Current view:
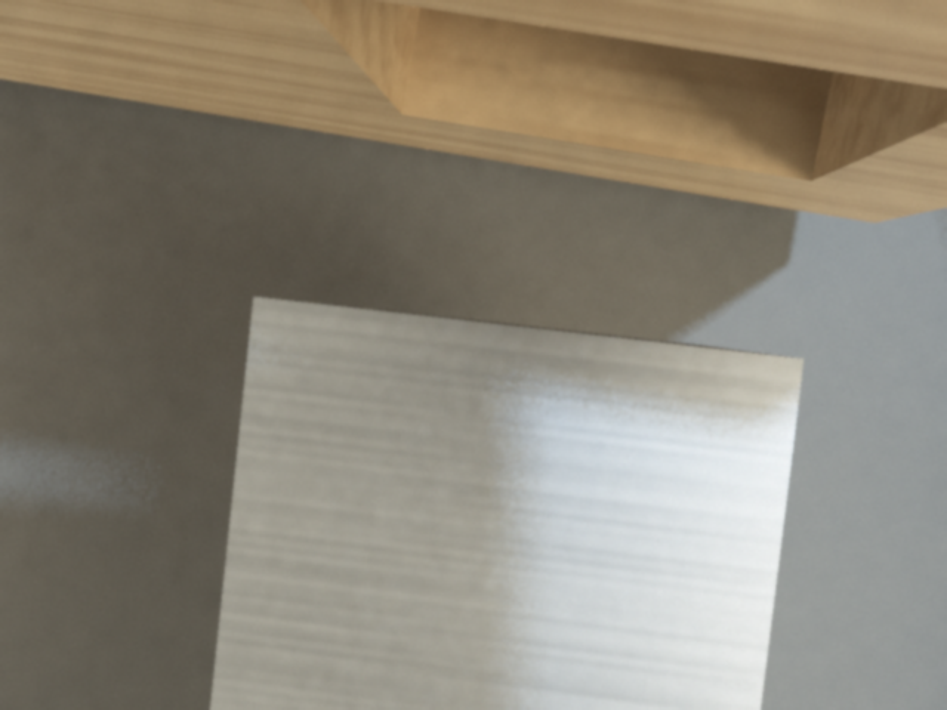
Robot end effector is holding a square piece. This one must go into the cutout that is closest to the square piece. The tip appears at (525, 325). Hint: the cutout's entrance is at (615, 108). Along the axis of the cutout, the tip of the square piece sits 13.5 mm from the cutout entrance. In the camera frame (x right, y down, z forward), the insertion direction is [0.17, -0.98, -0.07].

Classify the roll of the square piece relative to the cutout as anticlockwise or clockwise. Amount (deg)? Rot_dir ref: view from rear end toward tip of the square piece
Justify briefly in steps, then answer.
Across its tip, its midline runs from (313, 302) to (741, 350)
Matched to the cutout, that would run from (315, 302) to (742, 350)
So it's rolled about 2° clockwise
=> Clockwise, 2 degrees

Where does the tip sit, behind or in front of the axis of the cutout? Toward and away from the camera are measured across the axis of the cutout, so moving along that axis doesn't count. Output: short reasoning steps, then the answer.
Tip at (525, 325), cutout at (615, 108)
Gap along the axis ≈ 13.5 mm
Pushed straight in, it lands at (563, 109)
Its miss has a component of 8.9 px away from the viewer
Scale that way ≈ 3.18 px/mm
Offset = 8.9 / 3.18 = 2.8 mm
=> Behind

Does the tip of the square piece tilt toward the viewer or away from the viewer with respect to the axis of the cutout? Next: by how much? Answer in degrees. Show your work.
If it were straight, the square piece would be seen about 92° from end-on
It's seen about 90° from end-on
Its rear end leans 92 - 90 = 2° toward the viewer, so its tip points away from the viewer
=> Away, 2 degrees

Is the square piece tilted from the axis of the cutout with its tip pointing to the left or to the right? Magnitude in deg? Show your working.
Tip at (525, 325)
20 mm back along its center line: (488, 641)
If it were straight, that would be at (470, 634)
The difference has a component of 20.0 px to the right
At about 15.8 px/mm, that's 20.0 / 15.8 = 1.3 mm
Its rear end leans asin(1.3 / 20) = 4° that way, so its tip points to the left
=> Left, 4 degrees

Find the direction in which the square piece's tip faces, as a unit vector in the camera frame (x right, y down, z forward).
[0.11, -0.99, -0.03]

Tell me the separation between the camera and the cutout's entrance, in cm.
5.8 cm
